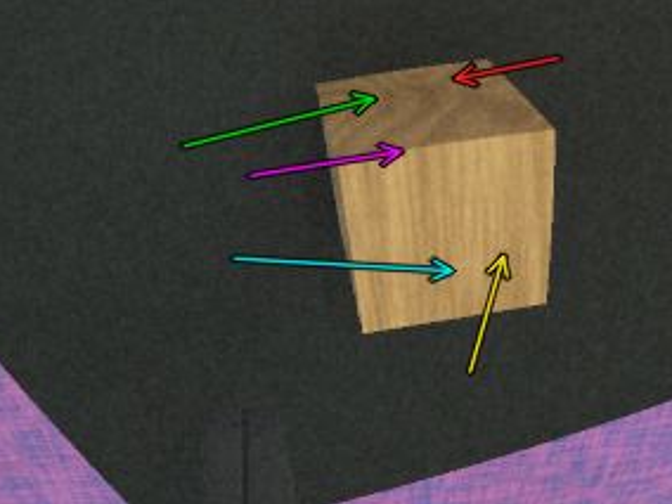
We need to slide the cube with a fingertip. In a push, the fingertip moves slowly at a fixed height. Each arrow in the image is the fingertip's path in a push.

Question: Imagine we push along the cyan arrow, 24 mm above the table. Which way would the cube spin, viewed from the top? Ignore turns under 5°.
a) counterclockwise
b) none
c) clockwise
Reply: a
